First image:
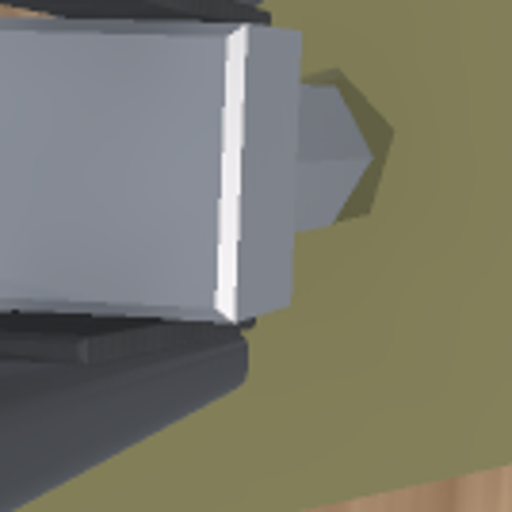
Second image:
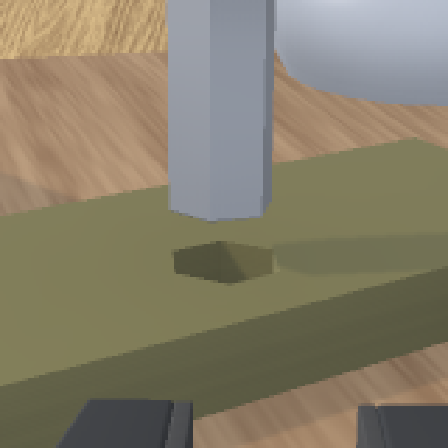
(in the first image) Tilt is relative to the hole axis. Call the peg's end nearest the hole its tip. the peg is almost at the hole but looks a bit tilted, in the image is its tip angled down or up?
its tip is angled up.

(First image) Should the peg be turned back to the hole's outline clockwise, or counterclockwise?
counterclockwise

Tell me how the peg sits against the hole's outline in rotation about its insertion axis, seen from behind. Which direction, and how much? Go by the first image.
Clockwise, 15 degrees

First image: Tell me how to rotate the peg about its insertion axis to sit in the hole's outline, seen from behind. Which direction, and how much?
Counterclockwise, 15 degrees
